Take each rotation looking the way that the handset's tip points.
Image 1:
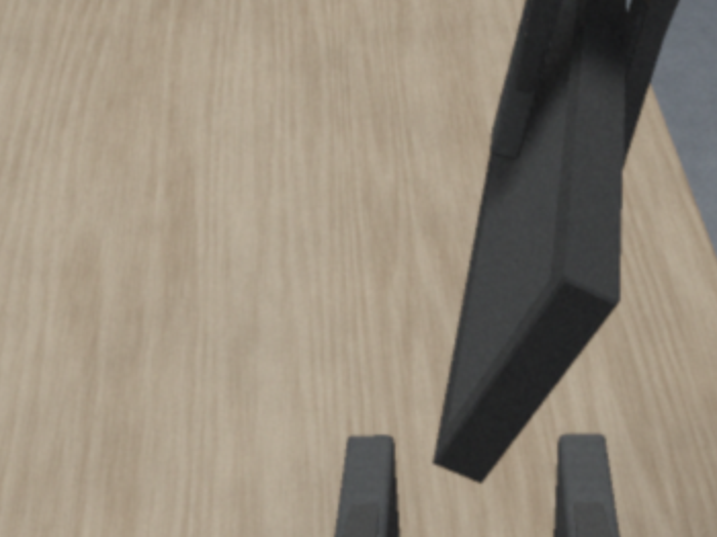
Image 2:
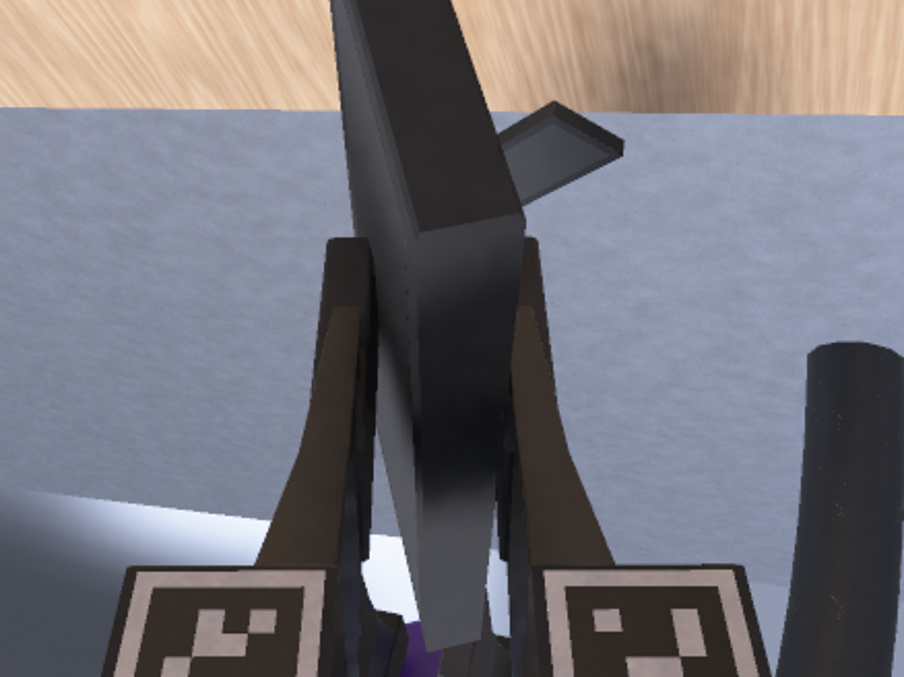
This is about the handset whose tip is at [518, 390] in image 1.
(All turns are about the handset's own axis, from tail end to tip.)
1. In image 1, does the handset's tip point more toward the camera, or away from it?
Toward

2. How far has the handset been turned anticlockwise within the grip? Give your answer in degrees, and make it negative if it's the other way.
+13
